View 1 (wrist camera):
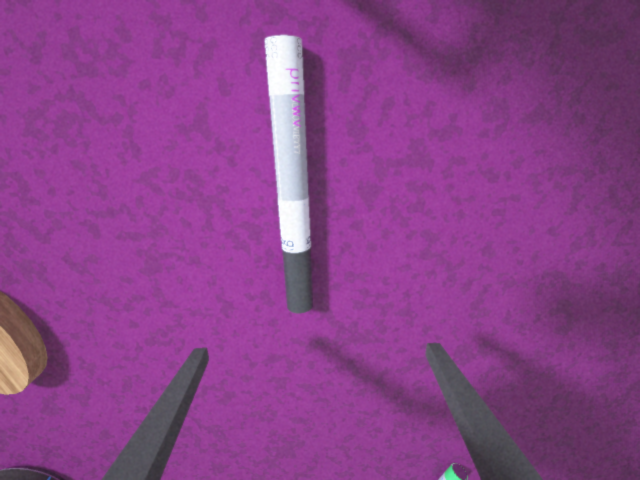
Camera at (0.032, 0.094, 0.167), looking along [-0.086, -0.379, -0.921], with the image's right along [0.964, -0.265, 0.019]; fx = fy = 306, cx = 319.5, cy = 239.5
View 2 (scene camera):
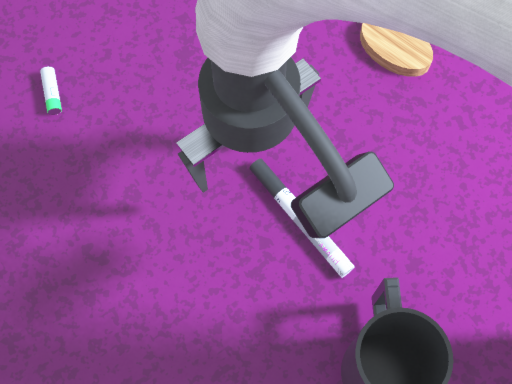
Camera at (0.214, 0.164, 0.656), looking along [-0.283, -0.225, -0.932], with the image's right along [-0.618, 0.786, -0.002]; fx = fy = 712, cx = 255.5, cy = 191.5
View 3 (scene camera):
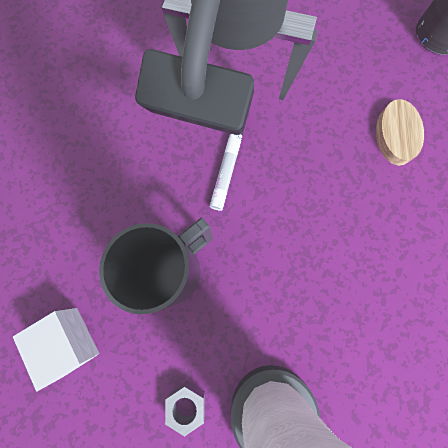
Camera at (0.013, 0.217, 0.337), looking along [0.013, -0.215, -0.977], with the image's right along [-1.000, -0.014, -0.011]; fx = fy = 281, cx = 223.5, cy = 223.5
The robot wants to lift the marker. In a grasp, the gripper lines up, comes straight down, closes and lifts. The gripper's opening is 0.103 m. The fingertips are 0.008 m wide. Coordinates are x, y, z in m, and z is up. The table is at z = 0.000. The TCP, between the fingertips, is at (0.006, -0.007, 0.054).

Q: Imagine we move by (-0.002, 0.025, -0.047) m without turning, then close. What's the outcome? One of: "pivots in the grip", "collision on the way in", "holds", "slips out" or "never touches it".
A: holds

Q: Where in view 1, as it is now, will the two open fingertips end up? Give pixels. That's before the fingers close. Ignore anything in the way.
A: (212, 262) and (390, 259)

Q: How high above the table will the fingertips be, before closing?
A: 0.008 m

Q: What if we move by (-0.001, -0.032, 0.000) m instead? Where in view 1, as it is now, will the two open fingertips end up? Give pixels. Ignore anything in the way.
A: (232, 400) and (432, 395)

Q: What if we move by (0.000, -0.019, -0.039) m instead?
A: (241, 329) and (408, 326)
